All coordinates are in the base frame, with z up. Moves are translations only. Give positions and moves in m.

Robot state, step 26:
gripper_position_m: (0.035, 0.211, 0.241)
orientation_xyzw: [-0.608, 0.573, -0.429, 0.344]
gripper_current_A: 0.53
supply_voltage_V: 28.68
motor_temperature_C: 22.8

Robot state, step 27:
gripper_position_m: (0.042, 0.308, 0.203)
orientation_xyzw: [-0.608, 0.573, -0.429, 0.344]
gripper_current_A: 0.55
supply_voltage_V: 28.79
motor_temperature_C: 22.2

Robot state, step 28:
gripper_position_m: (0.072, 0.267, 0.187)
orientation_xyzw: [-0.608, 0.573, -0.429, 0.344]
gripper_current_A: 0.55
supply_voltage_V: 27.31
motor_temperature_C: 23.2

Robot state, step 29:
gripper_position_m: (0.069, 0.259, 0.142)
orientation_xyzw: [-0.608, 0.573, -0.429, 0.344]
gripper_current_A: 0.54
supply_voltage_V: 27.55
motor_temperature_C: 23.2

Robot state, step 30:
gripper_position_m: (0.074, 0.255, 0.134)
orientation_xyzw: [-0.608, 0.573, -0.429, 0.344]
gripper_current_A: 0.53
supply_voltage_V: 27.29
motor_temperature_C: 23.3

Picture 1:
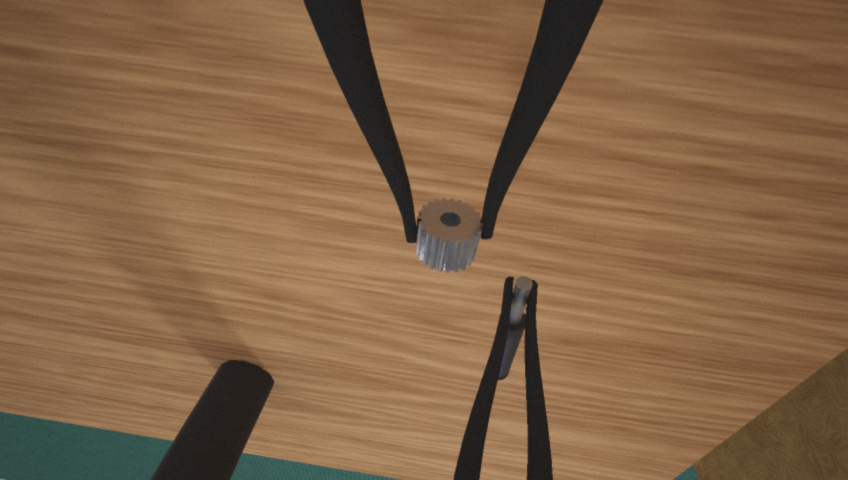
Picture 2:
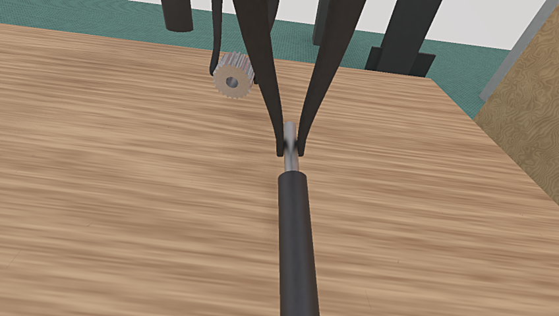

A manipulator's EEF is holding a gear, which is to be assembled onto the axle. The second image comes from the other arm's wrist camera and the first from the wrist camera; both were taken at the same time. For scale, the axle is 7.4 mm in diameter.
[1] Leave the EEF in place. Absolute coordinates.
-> (0.074, 0.255, 0.134)
